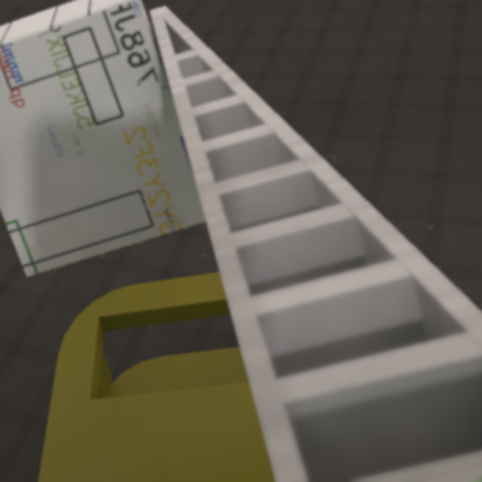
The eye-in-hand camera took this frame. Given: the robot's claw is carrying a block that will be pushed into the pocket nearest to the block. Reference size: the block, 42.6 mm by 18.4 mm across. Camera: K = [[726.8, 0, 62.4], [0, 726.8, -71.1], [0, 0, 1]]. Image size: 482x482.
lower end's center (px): [120, 226]
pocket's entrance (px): [186, 344]
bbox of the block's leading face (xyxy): [29, 179, 215, 276]
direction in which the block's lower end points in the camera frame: [0.35, 0.93, 0.10]
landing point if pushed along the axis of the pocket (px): [174, 371]
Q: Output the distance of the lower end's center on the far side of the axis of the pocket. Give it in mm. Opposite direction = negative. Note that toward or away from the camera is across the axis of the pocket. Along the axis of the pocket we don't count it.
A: -5.9
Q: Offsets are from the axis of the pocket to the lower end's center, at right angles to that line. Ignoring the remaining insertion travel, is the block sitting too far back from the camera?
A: No.
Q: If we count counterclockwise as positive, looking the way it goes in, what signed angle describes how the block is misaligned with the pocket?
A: 8°
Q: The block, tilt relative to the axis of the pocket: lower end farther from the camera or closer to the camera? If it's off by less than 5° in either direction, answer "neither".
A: closer
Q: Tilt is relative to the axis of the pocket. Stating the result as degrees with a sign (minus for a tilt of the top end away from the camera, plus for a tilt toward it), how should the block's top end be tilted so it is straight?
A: +11°
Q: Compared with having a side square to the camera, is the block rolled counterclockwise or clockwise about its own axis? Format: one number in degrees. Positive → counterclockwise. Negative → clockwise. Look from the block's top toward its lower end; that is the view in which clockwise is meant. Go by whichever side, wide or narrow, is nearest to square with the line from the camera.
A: -10
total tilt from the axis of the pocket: 11°
